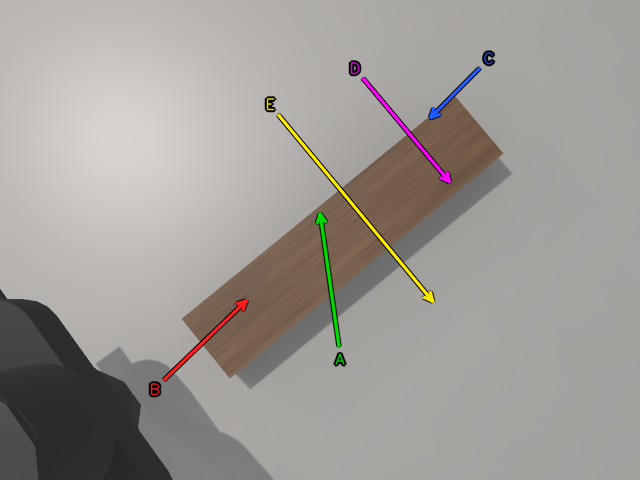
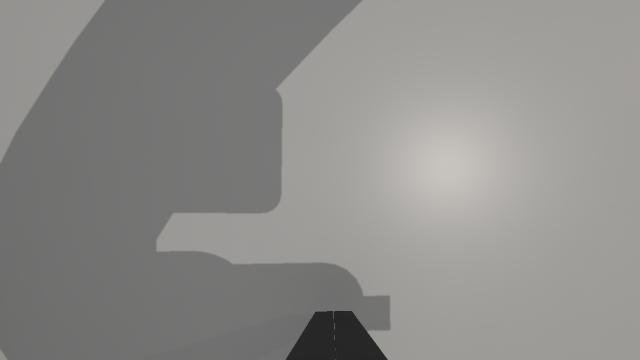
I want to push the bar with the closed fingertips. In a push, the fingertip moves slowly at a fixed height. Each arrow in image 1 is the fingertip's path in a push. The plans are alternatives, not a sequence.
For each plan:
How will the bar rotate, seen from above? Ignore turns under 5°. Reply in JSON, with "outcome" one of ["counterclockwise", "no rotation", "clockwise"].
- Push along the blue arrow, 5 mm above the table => {"outcome": "no rotation"}
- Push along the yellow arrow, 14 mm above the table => {"outcome": "clockwise"}
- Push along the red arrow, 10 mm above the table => {"outcome": "no rotation"}
